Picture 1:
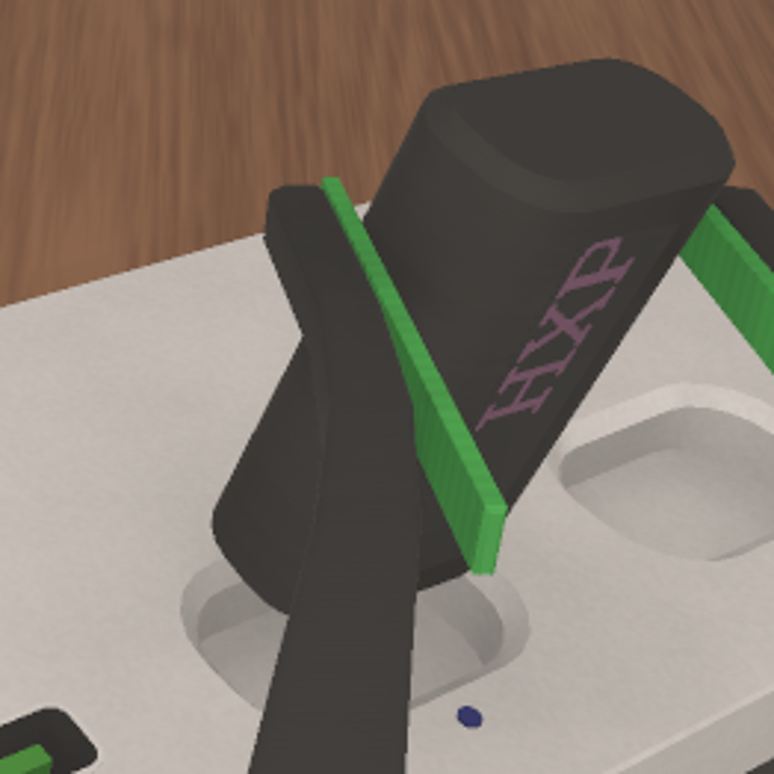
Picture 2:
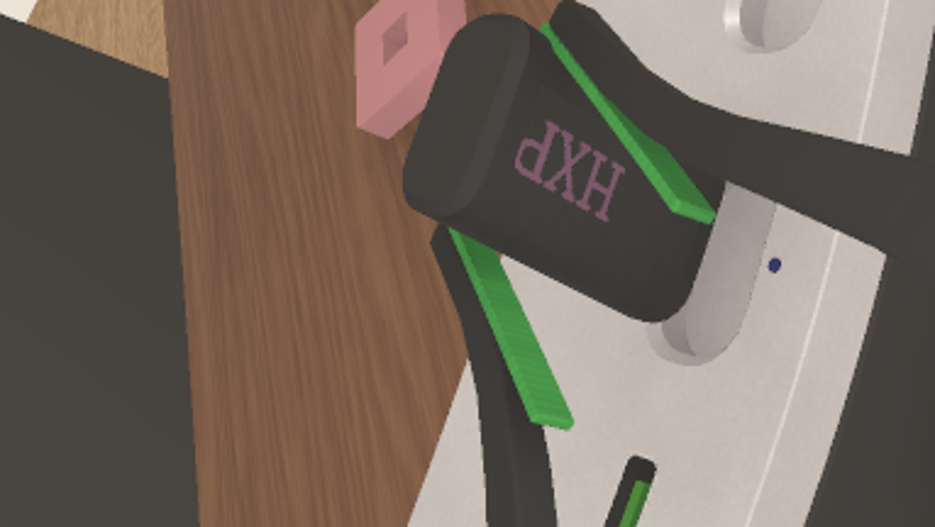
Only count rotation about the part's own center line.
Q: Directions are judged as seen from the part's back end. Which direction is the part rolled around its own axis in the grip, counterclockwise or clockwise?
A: Counterclockwise
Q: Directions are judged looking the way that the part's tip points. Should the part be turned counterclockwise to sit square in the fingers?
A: No
